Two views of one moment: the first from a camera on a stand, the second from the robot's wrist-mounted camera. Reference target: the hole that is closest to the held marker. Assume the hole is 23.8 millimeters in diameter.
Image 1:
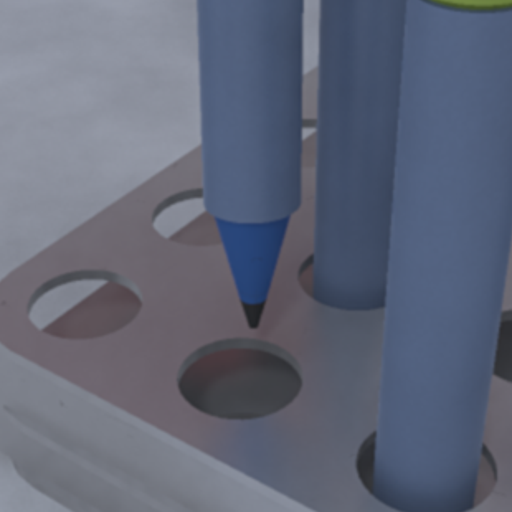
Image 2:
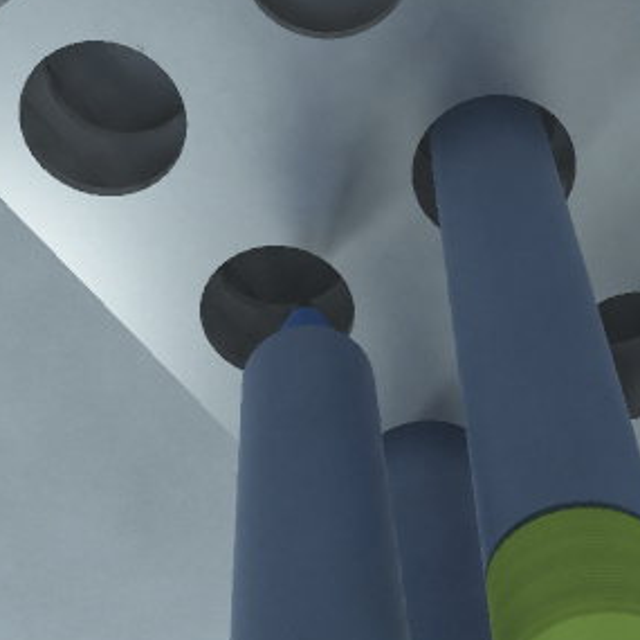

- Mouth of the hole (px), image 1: (239, 377)
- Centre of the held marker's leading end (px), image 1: (253, 326)
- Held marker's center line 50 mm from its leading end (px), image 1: (250, 71)
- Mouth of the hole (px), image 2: (277, 313)
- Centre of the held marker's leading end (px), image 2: (304, 305)
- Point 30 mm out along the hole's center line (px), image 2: (269, 428)
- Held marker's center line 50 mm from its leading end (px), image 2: (312, 480)
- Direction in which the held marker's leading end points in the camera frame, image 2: [-0.04, -0.42, 0.91]
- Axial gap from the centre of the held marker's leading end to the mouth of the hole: 6.9 mm
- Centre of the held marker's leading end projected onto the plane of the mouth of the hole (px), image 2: (305, 281)
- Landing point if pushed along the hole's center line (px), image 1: (253, 354)

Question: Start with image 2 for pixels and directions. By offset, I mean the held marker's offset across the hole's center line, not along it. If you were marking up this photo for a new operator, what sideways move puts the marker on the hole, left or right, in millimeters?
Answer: Left, 4.1 mm

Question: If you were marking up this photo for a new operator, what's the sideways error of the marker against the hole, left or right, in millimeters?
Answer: Right, 4.1 mm

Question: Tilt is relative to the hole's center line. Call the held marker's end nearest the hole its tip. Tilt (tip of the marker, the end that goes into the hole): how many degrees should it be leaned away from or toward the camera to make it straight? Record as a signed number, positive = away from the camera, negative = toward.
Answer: -7.3°

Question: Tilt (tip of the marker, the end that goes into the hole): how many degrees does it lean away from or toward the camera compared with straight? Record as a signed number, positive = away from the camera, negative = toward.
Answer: 7.3°

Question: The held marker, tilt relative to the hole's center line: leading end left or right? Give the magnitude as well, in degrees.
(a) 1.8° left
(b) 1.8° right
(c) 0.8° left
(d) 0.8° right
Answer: a

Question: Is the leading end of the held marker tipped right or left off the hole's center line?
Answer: Left

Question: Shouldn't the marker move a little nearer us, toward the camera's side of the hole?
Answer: No

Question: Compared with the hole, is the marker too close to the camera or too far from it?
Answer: Too close

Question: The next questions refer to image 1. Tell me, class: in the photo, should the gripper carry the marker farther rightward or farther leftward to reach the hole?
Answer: It should carry it farther leftward.

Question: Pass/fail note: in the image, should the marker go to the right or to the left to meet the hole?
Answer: To the left
